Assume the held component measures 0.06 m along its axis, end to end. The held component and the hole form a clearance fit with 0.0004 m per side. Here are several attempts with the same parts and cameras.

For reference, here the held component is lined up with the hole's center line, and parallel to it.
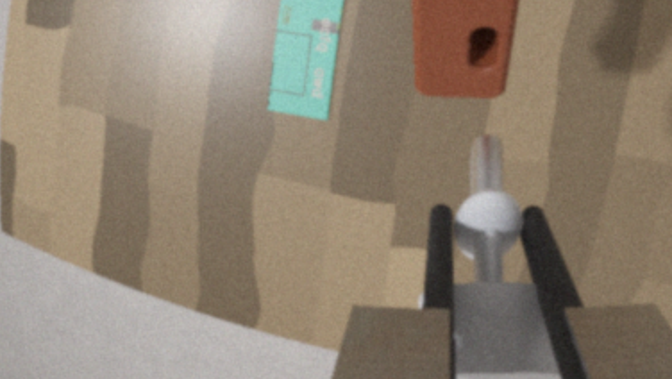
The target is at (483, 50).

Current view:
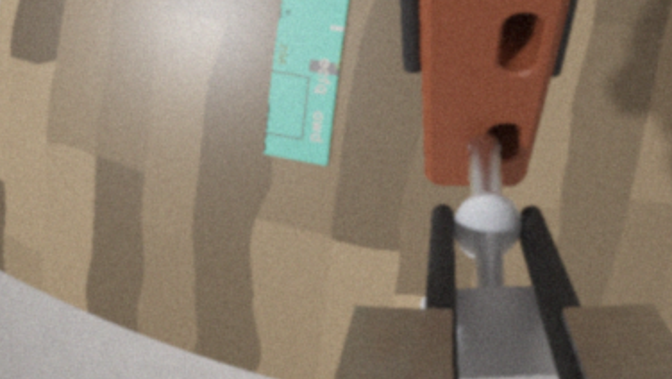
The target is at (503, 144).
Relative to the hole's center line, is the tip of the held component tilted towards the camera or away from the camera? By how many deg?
2° towards

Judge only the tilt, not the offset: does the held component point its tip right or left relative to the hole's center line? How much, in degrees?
2° left

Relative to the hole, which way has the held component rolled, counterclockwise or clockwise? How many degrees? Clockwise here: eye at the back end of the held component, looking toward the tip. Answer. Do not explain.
3° counterclockwise

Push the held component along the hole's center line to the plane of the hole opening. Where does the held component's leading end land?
(483, 143)

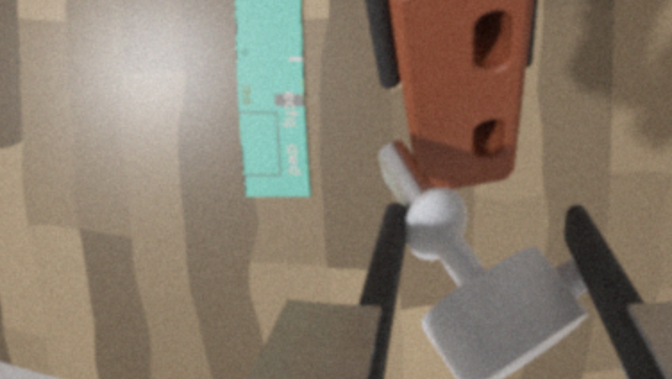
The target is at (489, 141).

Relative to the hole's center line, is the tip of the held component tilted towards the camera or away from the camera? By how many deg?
5° towards

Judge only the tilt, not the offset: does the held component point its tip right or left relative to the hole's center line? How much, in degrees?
21° left

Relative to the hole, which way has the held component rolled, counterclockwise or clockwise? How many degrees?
0°

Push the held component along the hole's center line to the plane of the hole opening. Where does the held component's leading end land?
(391, 147)
